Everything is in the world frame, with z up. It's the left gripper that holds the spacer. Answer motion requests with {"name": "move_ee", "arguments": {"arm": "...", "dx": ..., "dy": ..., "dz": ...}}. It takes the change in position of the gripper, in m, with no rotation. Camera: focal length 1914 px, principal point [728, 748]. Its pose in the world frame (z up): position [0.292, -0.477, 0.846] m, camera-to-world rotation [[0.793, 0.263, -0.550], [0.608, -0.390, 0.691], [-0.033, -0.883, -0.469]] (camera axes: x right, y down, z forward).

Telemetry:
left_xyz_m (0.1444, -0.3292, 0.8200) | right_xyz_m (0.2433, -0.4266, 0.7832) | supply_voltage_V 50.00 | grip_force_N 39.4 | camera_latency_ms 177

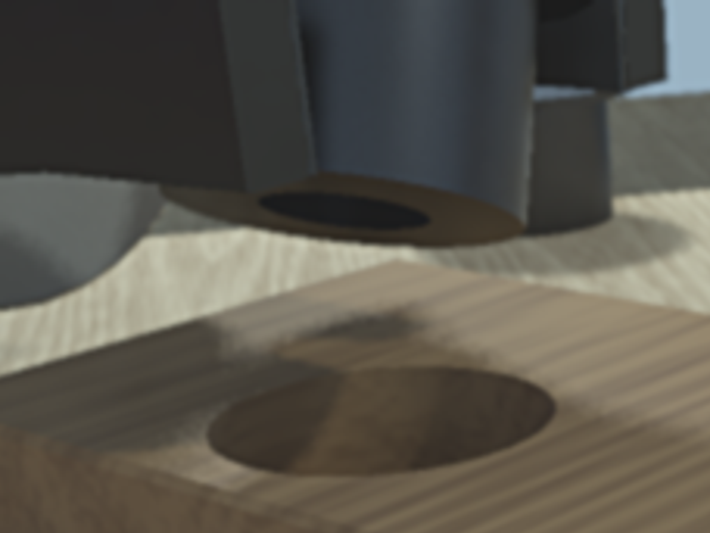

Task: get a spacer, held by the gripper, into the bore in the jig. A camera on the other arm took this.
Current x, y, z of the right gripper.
(0.2433, -0.4266, 0.7832)
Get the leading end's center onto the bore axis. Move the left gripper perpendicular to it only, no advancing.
{"name": "move_ee", "arguments": {"arm": "left", "dx": 0.0006, "dy": 0.0013, "dz": 0.0000}}
